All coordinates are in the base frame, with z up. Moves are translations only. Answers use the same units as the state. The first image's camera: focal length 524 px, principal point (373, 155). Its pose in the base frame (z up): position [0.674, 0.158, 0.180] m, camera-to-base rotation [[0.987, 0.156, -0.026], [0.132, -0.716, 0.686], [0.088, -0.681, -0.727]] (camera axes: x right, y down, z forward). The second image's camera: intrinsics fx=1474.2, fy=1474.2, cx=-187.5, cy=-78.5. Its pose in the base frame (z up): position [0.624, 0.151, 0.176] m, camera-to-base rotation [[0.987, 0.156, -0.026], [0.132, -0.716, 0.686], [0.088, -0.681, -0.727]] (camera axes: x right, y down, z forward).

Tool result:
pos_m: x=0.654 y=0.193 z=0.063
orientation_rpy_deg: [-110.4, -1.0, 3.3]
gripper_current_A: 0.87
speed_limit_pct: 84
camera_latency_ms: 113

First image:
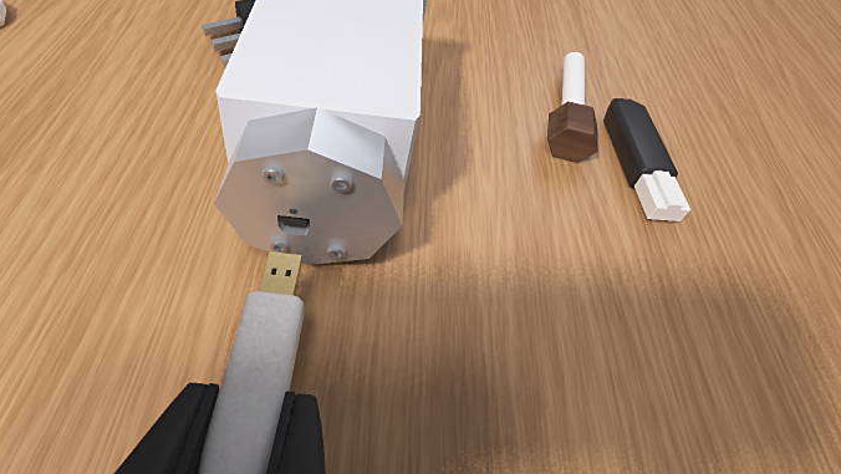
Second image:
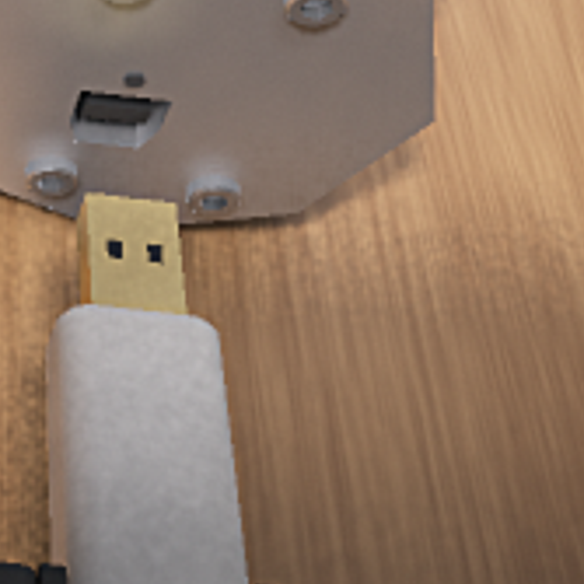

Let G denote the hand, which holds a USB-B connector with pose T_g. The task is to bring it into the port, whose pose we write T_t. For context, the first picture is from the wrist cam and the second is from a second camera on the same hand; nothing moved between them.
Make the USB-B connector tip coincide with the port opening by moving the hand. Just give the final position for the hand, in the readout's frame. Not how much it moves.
x=0.653 y=0.203 z=0.064
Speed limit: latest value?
84%
